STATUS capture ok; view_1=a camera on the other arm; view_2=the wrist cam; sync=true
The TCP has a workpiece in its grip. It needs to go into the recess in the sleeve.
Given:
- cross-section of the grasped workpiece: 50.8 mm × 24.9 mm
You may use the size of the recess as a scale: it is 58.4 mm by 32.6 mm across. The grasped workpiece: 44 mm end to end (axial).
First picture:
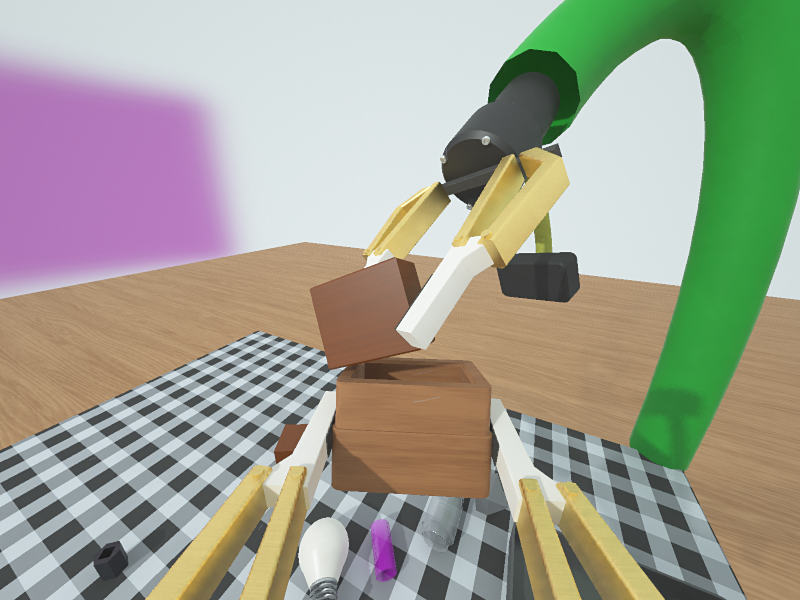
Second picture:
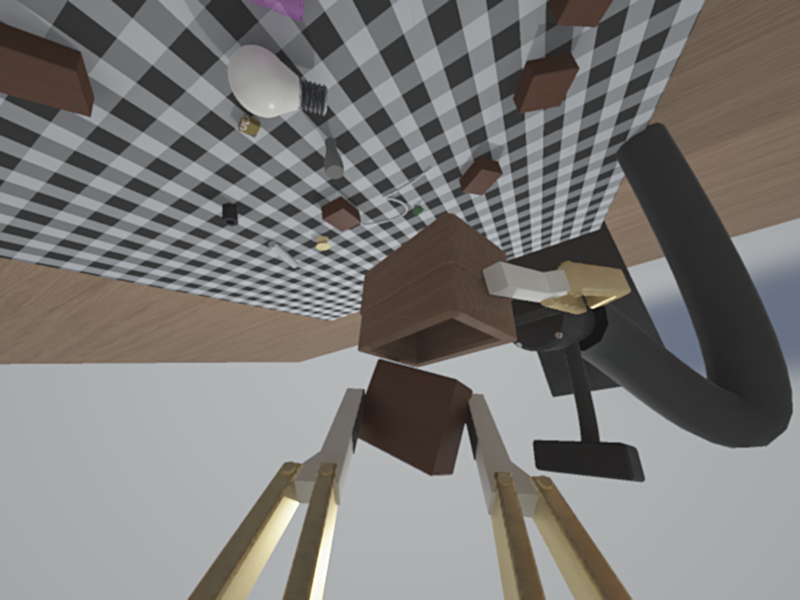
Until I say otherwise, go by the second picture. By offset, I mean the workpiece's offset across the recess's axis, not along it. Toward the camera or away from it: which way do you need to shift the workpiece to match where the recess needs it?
Toward
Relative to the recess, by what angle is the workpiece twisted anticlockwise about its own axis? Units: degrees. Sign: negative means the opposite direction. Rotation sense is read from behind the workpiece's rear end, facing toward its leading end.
-20
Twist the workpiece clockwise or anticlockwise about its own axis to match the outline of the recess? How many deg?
20° anticlockwise
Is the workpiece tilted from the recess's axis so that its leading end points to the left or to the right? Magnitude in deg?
17° right
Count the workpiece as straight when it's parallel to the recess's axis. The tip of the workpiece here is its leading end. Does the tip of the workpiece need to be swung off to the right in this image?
No.
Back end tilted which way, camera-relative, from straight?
Away from the camera.
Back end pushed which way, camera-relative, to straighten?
Toward the camera.
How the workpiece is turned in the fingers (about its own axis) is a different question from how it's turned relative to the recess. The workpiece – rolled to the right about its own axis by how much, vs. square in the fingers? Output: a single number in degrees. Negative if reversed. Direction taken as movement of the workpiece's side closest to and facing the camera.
-30
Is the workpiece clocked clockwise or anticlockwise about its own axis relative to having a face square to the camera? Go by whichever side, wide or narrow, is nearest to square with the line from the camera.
anticlockwise
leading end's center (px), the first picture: (383, 355)
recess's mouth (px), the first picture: (412, 369)
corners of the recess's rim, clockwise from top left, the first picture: (364, 359), (460, 363), (472, 382), (354, 377)
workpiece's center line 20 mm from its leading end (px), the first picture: (373, 318)
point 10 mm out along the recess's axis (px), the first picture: (413, 351)
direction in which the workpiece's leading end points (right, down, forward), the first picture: [0.26, 0.96, -0.08]
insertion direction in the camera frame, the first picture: [-0.03, 1.00, 0.05]
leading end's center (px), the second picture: (424, 373)
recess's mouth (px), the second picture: (430, 345)
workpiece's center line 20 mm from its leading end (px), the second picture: (413, 408)
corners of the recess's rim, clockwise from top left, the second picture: (373, 350), (451, 320), (496, 340), (416, 363)
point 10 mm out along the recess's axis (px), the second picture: (430, 364)
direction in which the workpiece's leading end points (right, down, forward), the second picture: [0.32, -0.89, 0.32]
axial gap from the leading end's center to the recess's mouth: 9.8 mm
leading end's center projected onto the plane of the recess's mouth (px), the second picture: (424, 356)
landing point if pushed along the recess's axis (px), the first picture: (382, 374)
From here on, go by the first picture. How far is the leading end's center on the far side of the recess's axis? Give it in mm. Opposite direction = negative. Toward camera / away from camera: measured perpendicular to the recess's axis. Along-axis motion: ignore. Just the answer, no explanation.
-9.8
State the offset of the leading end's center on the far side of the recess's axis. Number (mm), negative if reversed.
-9.8
